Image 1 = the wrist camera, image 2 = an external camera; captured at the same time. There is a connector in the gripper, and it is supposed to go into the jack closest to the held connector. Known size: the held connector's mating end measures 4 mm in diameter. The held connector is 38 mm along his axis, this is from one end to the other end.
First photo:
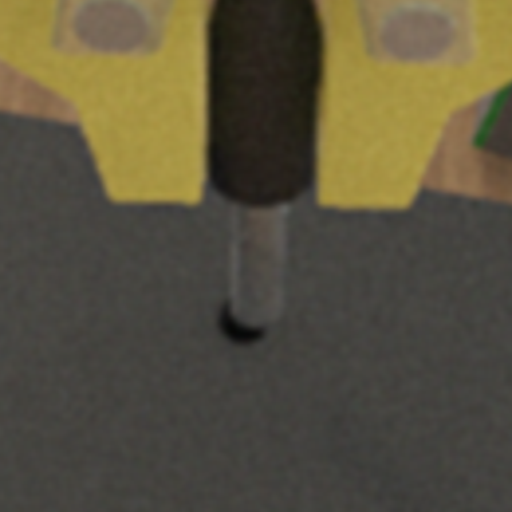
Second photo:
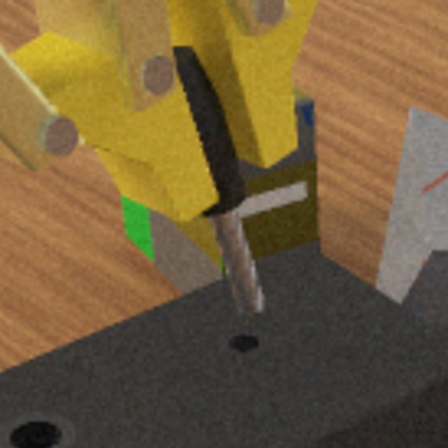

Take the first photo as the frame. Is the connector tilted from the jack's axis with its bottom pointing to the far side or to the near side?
Near side
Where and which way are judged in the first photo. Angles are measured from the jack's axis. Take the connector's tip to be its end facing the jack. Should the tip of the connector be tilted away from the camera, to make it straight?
Yes
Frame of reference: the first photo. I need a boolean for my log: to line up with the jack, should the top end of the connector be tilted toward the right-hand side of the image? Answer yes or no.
yes
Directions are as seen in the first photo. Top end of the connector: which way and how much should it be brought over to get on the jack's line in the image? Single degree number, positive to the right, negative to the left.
11°
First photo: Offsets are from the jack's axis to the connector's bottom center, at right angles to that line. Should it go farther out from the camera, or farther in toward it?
Farther out from the camera, 2 mm.
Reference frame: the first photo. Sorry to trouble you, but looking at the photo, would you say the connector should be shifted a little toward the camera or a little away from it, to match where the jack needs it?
away
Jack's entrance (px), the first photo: [242, 321]
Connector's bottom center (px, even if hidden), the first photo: [257, 309]
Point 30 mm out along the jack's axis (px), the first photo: [319, 117]
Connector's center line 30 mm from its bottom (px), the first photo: [263, 50]
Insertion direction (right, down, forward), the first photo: [-0.20, 0.58, 0.79]
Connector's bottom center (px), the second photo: [253, 310]
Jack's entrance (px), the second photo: [244, 343]
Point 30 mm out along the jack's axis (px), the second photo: [230, 148]
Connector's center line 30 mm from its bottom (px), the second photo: [192, 117]
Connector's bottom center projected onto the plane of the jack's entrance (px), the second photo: [256, 350]
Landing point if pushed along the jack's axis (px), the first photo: [242, 348]
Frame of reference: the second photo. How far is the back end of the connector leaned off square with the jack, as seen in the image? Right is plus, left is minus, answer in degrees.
-12°
